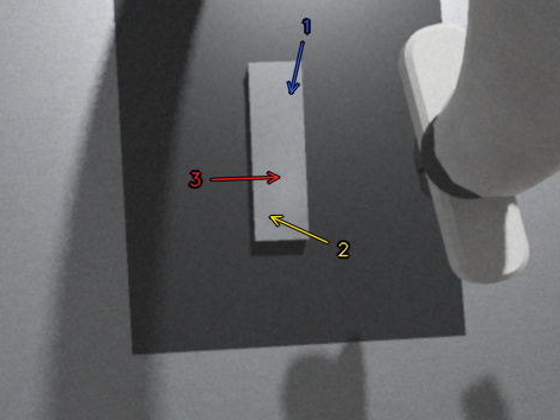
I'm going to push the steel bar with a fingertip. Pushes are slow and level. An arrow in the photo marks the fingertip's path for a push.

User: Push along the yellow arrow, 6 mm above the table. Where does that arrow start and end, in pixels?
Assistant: From (327, 242) to (271, 216)

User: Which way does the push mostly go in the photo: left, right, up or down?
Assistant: left

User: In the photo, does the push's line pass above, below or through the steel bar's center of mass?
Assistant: Below it

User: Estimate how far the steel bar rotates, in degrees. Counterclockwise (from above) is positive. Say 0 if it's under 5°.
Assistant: -23
